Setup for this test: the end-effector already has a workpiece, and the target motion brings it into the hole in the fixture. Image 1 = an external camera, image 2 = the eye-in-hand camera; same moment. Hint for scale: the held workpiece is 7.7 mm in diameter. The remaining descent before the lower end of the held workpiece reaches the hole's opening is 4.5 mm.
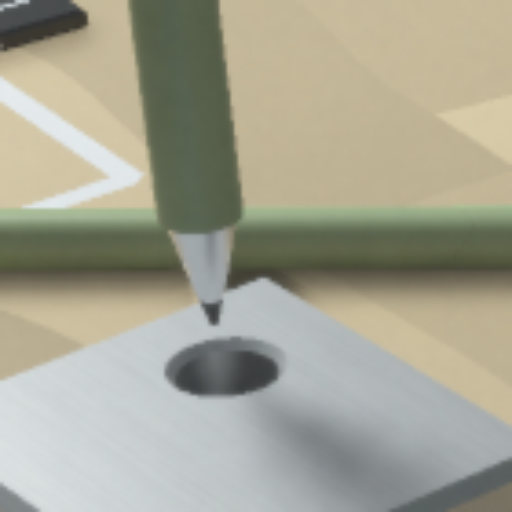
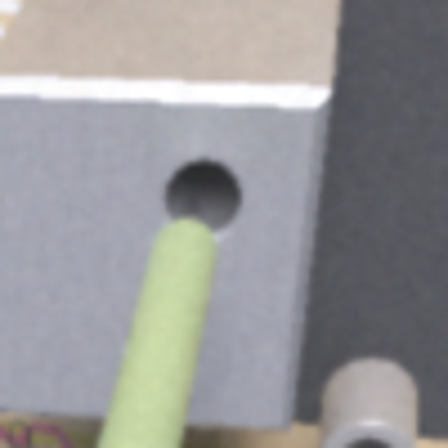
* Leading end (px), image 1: (214,323)
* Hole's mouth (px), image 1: (226,367)
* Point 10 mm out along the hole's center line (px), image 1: (213,265)
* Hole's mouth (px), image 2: (202,200)
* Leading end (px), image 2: (193,215)
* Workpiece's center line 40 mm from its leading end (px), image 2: (156,373)
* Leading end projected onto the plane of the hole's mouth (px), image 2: (196,200)
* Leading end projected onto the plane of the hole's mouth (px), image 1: (220,369)
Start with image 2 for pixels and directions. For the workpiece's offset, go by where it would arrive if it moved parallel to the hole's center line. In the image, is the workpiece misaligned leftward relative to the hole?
Yes
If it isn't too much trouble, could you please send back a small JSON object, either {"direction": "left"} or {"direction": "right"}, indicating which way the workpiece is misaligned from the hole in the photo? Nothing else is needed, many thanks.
{"direction": "left"}
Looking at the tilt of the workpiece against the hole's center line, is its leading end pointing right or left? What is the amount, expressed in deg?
0°
